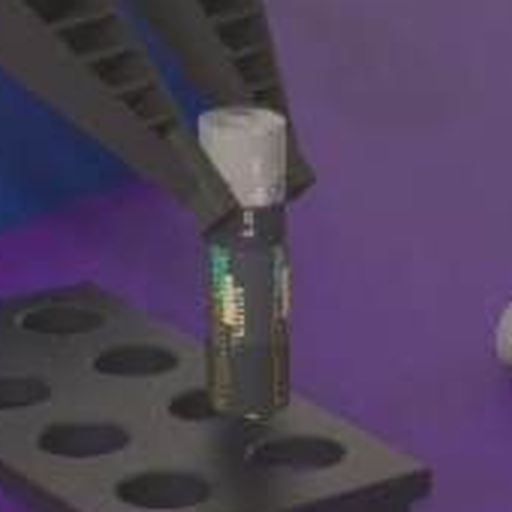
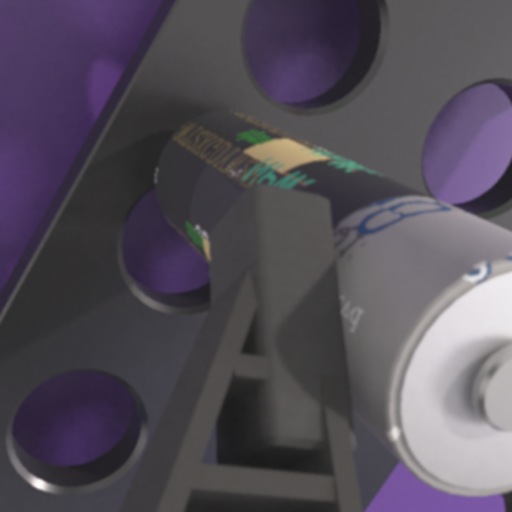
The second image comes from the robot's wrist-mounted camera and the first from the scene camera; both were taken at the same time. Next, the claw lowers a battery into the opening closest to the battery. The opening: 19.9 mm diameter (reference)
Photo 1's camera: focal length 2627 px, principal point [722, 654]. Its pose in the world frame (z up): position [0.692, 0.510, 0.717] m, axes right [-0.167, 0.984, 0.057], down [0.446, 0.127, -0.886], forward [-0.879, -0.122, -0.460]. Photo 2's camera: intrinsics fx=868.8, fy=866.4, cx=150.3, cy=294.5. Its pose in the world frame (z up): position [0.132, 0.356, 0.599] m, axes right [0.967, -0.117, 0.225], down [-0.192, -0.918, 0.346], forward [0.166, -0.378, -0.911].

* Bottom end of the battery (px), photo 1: [248, 402]
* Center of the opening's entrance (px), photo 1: [212, 404]
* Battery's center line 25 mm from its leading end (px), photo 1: [245, 297]
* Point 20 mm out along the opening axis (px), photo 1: [209, 321]
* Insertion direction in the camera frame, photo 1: [-0.06, 0.89, 0.46]
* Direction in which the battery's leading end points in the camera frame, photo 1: [-0.06, 0.88, 0.47]
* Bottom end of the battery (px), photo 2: [219, 178]
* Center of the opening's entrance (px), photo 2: [191, 245]
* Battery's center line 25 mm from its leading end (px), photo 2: [289, 227]
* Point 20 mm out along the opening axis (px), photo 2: [234, 293]
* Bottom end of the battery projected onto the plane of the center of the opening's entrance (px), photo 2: [212, 173]
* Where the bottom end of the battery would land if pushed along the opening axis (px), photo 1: [248, 416]

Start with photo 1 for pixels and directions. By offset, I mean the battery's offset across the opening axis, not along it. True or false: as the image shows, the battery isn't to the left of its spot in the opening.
True

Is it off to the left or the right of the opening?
right

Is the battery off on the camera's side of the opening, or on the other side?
the camera's side

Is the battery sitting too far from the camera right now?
No

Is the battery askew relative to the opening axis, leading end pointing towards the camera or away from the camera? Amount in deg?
1° away

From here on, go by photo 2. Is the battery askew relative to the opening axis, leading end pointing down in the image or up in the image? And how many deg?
1° down
